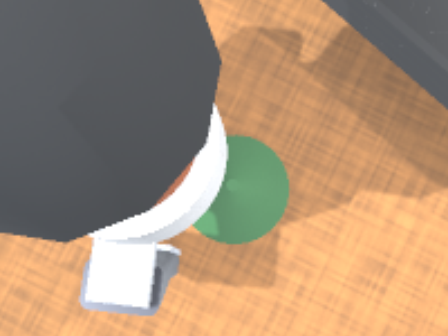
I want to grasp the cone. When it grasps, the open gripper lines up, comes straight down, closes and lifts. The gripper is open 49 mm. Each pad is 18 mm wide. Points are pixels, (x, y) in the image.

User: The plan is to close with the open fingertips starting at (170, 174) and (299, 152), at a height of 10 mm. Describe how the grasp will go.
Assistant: It slips out of the fingers as they lift.
